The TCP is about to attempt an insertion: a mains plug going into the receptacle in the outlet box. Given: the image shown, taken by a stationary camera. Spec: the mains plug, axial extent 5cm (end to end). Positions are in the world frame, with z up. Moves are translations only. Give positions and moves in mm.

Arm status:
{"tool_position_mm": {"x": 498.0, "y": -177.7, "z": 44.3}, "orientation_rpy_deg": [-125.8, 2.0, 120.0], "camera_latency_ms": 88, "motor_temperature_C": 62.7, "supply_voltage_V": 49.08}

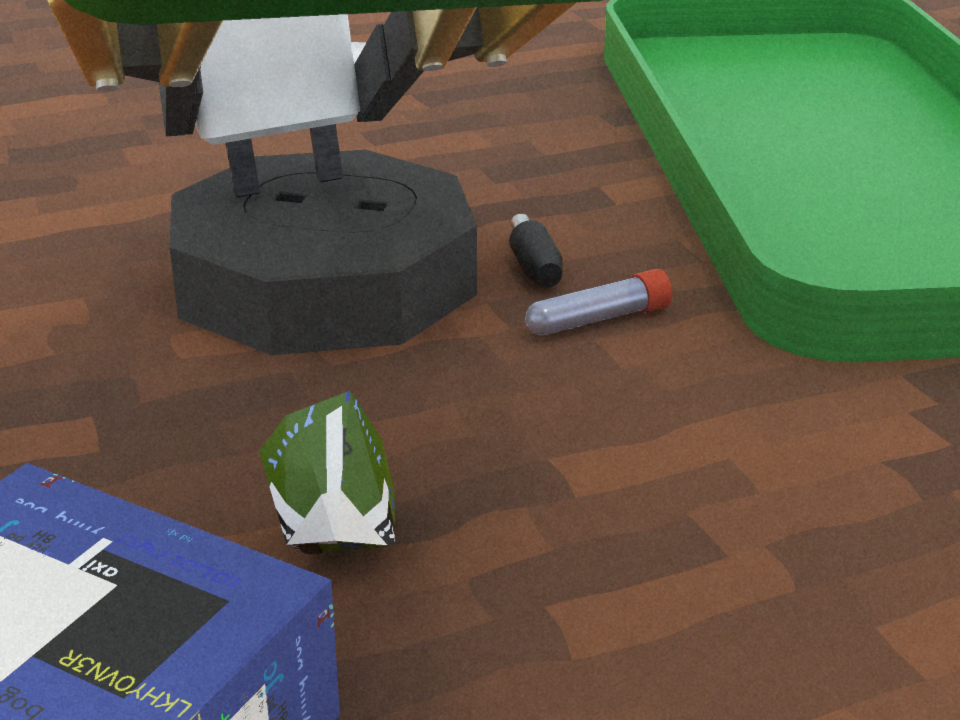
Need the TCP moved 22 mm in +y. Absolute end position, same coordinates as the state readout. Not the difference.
{"x": 498.0, "y": -155.7, "z": 44.3}
